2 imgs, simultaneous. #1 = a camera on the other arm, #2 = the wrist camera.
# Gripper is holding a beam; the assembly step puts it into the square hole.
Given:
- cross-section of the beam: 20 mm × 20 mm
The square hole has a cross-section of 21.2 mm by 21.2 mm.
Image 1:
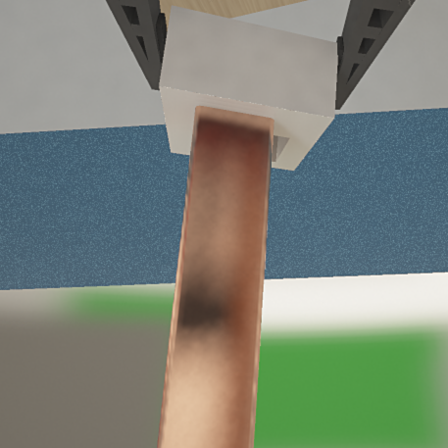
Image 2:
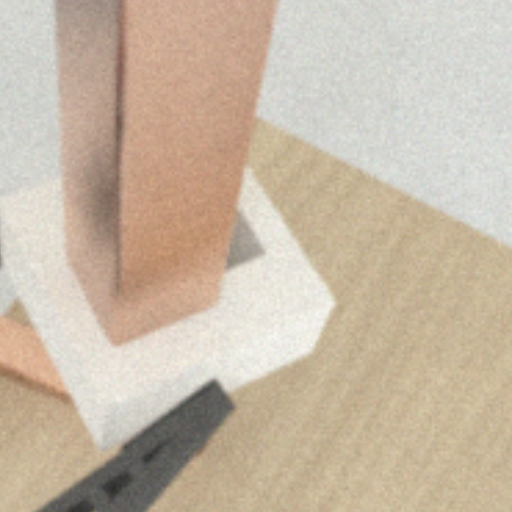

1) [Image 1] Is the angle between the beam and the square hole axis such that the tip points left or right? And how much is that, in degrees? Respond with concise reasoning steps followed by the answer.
Tip at (231, 128)
50 mm back along its center line: (215, 316)
If it were straight, that would be at (210, 315)
The difference has a component of 4.2 px right
At about 4.12 px/mm, that's 4.2 / 4.12 = 1.0 mm
Its rear end leans asin(1.0 / 50) = 1° that way, so its tip points left
Final answer: 1 degree left
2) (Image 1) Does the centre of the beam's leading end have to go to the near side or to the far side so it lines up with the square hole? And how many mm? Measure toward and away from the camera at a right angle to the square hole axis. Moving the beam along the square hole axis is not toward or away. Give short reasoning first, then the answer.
Image 1: tip at (231, 128), square hole at (248, 145)
Image 2: tip at (142, 277), square hole at (186, 227)
Let g be the gap along the axis, d the offset away from image 1's camera, and s the offset to the right in image 1
s ≈ -5.2 mm
In image 1 it looks -3.9 mm out along the axis: 0.93 g + 0.37 d + 0.01 s = -3.9
In image 2 it looks -5.5 mm across the axis (right is positive): 0.75 d - 0.66 s = -5.5
Solving: g = 0.6 mm, d = -11.9 mm
Final answer: 11.9 mm to the far side
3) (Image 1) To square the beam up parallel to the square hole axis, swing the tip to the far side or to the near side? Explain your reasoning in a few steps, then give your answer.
If it were straight, the beam would be seen about 66° from end-on
It's seen about 64° from end-on
Its rear end leans 66 - 64 = 2° to the near side, so its tip points to the far side
Final answer: near side
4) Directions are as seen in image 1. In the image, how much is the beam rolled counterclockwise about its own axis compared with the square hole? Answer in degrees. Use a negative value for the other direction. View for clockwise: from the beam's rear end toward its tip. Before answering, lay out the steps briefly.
Across its tip, its midline runs from (194, 122) to (267, 134)
Matched to the square hole, that would run from (194, 123) to (267, 134)
So it's rolled about 2° clockwise
Final answer: -2
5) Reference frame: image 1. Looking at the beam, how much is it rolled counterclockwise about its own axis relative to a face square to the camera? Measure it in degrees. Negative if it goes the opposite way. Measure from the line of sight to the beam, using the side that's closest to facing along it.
-4
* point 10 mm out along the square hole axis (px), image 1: (245, 176)
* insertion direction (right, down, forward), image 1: [0.07, -0.98, 0.20]
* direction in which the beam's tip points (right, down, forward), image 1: [0.05, -0.97, 0.23]
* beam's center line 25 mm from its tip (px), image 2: (148, 197)
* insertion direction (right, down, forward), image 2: [-0.19, 0.51, 0.84]
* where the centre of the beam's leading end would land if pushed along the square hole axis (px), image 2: (141, 279)
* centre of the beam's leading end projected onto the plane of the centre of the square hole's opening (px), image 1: (232, 126)
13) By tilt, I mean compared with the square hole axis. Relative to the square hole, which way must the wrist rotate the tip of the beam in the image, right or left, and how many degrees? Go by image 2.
Left, 2 degrees
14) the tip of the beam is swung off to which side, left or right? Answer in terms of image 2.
right
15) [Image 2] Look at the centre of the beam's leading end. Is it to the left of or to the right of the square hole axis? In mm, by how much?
5.9 mm left
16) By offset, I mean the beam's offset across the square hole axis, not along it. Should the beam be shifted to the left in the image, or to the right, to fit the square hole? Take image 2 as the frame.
It should be shifted to the right.
